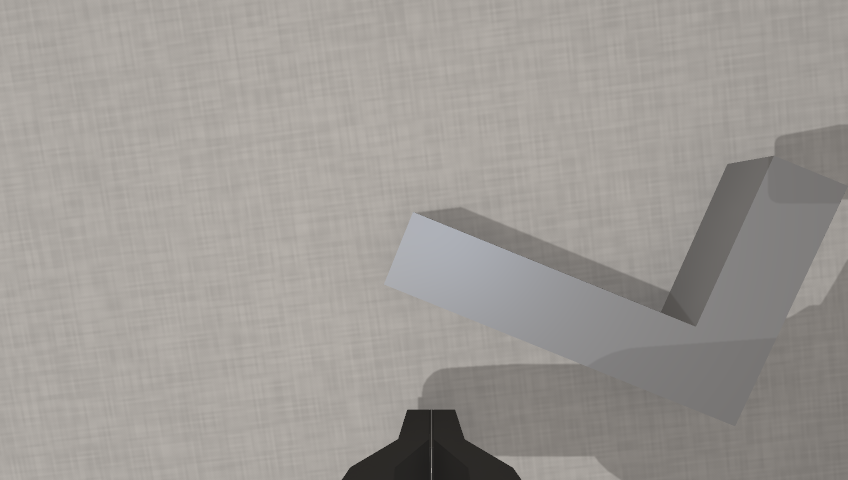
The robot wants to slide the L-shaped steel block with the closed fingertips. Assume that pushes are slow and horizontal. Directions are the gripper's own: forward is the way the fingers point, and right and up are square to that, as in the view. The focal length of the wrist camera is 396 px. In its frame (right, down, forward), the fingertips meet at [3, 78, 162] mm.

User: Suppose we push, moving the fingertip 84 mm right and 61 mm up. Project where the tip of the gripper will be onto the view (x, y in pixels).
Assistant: [642, 281]

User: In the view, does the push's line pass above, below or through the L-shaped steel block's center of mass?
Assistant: Through it

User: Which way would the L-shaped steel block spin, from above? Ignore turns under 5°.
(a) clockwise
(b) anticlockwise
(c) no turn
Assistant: c
